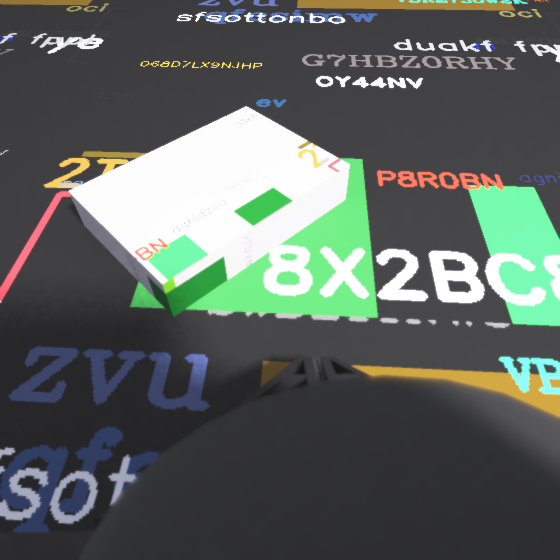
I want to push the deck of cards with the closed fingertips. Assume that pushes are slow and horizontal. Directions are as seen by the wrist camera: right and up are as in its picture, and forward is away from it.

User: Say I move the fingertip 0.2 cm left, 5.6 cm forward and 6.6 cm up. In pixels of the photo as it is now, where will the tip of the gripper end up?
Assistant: (299, 186)

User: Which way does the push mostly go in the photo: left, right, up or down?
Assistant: up

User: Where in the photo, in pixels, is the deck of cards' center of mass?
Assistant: (215, 195)

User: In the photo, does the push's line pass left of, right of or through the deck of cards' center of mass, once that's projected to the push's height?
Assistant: Right of it

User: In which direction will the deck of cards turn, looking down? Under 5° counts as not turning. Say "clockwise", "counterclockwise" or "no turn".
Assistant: counterclockwise

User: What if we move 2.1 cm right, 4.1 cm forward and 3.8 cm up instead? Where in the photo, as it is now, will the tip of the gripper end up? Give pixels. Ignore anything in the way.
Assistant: (363, 253)
